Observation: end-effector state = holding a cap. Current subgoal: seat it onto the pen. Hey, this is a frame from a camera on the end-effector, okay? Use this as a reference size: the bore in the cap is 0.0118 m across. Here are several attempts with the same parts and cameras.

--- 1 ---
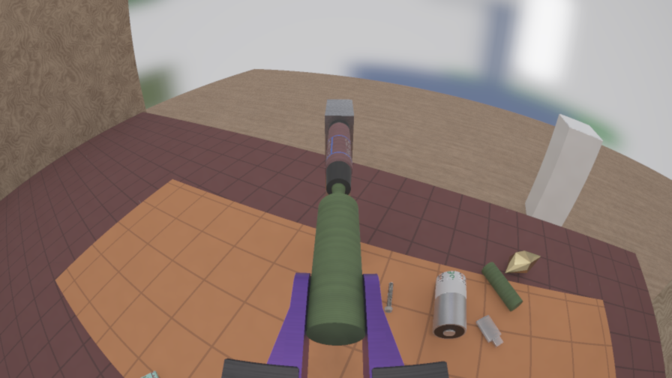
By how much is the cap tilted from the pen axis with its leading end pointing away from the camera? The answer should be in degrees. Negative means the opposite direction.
0
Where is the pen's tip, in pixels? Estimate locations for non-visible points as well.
[338, 202]
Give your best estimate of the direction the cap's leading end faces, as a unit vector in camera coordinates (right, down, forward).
[0.01, -0.59, 0.80]

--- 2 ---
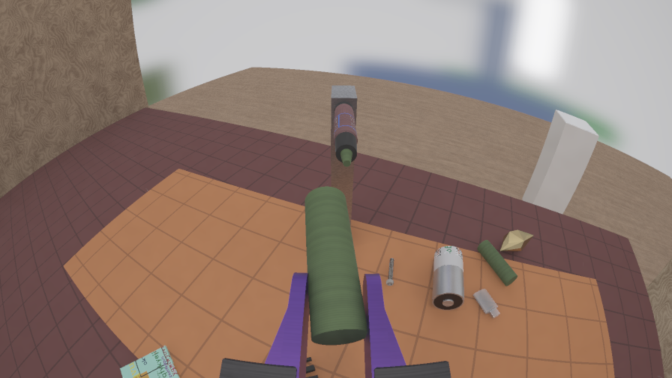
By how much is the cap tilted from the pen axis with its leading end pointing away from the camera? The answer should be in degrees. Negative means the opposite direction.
-7
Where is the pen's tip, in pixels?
[346, 163]
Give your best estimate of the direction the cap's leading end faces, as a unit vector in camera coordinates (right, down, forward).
[-0.11, -0.69, 0.72]

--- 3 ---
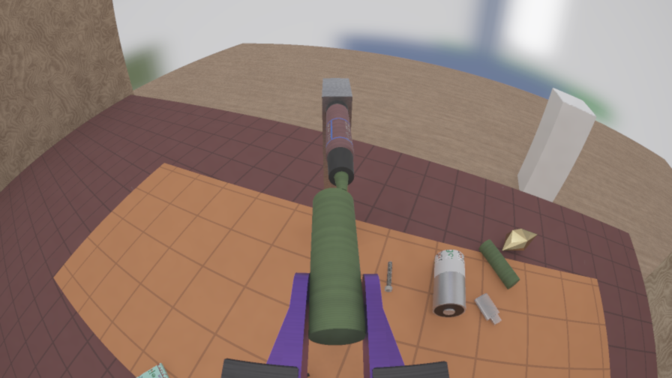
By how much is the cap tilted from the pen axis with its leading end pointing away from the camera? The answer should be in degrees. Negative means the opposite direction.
0
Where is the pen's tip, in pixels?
[342, 192]
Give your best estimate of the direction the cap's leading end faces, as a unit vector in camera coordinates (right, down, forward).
[-0.04, -0.67, 0.74]

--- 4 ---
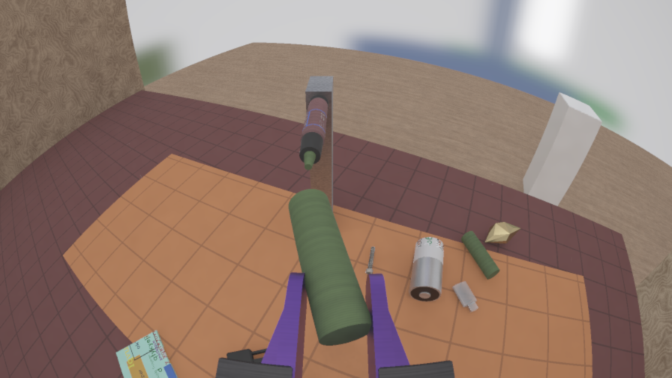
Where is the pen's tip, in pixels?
[308, 167]
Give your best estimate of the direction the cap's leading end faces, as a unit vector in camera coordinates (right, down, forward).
[-0.27, -0.65, 0.71]

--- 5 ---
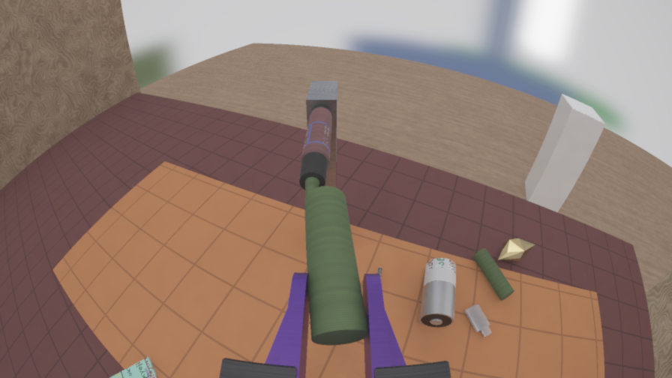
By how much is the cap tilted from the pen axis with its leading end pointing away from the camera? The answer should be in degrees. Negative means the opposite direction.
-2
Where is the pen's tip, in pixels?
[310, 198]
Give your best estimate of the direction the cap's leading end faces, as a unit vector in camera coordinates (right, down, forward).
[-0.11, -0.69, 0.71]

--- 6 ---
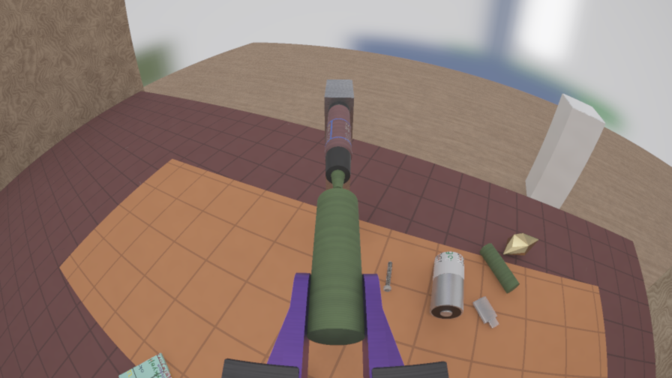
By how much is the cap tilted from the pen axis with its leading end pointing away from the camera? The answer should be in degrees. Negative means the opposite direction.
0
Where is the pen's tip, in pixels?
[337, 189]
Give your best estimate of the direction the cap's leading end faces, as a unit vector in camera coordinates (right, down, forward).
[0.00, -0.67, 0.74]

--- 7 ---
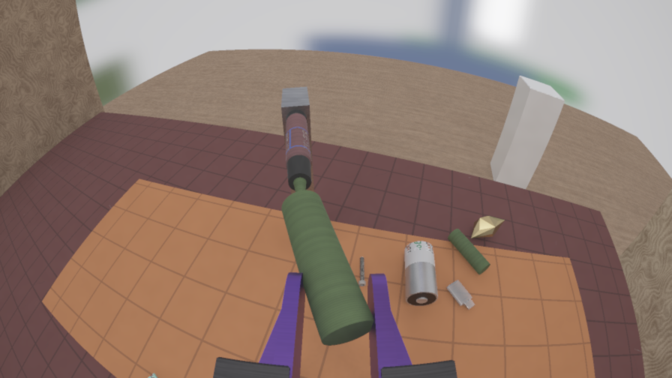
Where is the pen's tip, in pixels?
[300, 196]
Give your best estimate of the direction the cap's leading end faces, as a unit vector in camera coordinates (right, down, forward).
[-0.33, -0.63, 0.70]

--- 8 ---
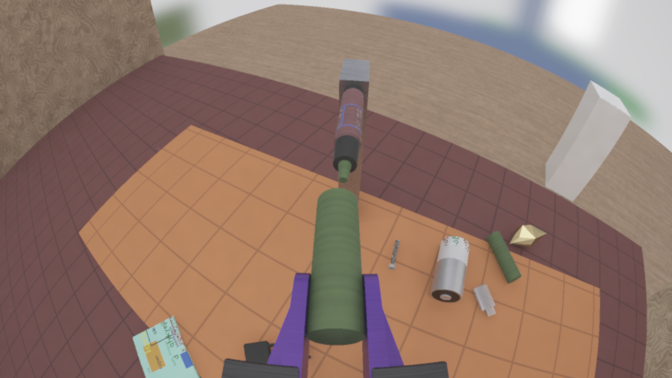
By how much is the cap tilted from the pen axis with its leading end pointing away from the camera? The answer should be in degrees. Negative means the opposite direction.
8
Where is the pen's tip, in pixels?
[343, 180]
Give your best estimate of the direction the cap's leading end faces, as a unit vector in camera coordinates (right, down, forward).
[0.00, -0.67, 0.74]
